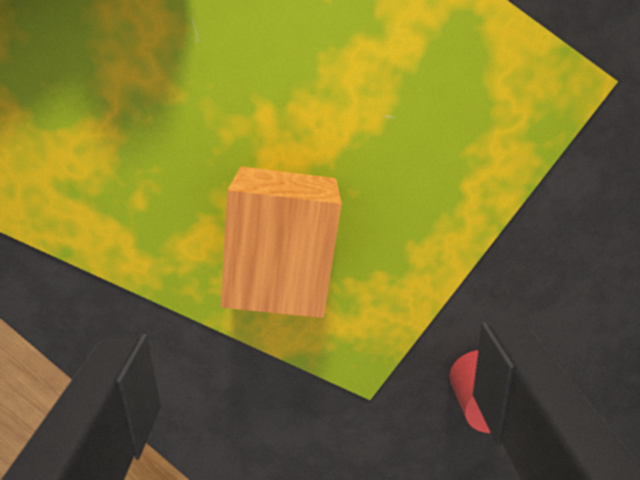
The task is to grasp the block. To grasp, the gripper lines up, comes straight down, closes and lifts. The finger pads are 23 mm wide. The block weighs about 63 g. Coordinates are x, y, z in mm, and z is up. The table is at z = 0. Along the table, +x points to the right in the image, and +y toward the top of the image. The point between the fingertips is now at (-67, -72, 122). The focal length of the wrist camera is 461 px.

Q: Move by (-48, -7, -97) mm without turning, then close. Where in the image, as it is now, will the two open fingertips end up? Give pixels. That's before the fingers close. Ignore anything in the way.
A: (116, 249) and (300, 243)

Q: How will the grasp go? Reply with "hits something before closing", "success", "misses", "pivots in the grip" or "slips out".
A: hits something before closing

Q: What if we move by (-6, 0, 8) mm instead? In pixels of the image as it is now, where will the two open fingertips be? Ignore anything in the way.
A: (117, 394) and (462, 381)

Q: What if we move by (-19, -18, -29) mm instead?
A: (130, 359) and (384, 350)

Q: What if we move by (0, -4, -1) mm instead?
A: (157, 383) and (473, 371)

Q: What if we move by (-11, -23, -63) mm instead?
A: (181, 317) and (390, 310)

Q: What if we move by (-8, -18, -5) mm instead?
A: (139, 410) and (433, 399)

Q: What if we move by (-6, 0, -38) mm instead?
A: (170, 298) and (421, 290)

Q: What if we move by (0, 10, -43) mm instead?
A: (188, 264) and (437, 256)

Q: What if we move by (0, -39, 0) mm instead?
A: (172, 477) and (459, 466)
